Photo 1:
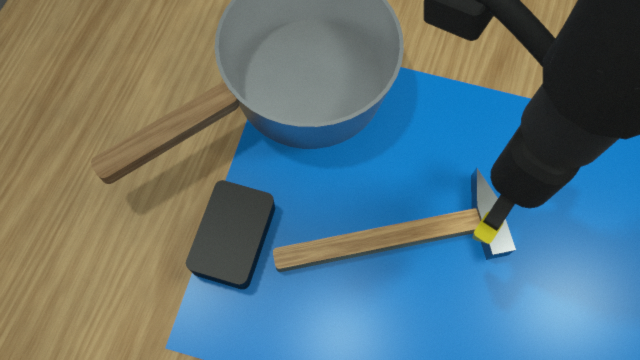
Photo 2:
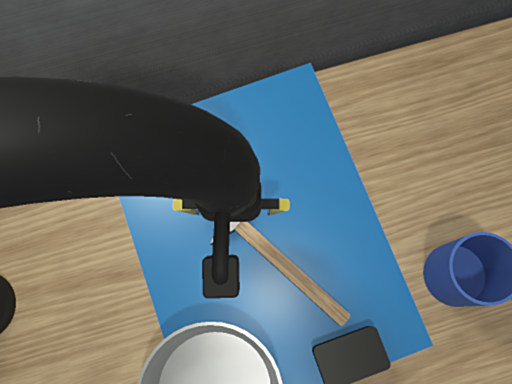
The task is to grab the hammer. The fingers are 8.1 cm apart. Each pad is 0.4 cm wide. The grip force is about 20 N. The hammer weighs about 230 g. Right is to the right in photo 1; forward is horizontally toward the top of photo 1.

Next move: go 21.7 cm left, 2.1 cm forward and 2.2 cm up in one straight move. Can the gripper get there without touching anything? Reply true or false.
true
